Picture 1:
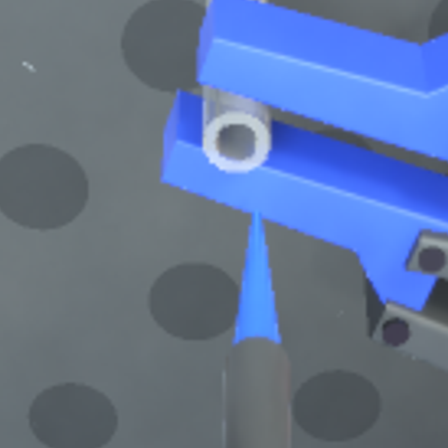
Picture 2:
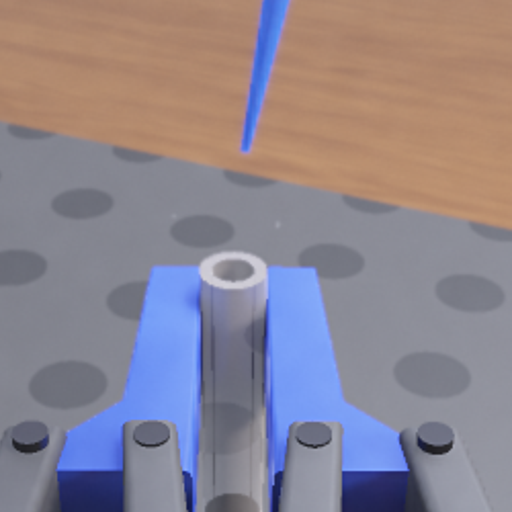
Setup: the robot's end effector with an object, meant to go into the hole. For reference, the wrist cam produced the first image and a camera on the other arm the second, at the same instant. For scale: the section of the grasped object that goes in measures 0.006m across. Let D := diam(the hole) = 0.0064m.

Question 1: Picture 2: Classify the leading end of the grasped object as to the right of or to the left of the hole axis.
right
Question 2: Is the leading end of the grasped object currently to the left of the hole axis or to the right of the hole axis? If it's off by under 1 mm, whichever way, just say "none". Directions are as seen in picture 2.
right
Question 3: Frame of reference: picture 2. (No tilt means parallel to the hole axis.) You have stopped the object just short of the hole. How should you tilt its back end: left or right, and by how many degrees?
Left, 10°
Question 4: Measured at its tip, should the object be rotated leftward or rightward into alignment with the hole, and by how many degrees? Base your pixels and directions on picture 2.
Rightward, 10°
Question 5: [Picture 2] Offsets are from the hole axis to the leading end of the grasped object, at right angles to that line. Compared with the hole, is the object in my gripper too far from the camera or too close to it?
It's too close to the camera.
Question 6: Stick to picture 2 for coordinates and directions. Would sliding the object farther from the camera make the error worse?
No
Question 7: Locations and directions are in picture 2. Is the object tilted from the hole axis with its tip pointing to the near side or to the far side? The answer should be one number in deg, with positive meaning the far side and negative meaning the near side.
-4
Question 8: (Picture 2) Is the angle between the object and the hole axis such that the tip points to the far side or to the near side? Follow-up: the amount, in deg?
near side, 4°
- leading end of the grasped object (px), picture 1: x=256, y=214
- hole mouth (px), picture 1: x=236, y=142
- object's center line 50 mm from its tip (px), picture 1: x=256, y=368
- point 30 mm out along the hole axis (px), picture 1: x=236, y=254
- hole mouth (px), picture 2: x=233, y=270
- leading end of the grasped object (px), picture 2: x=244, y=150
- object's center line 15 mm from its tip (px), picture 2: x=266, y=45
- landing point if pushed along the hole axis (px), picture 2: x=243, y=279
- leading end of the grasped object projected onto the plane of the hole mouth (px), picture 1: x=255, y=139
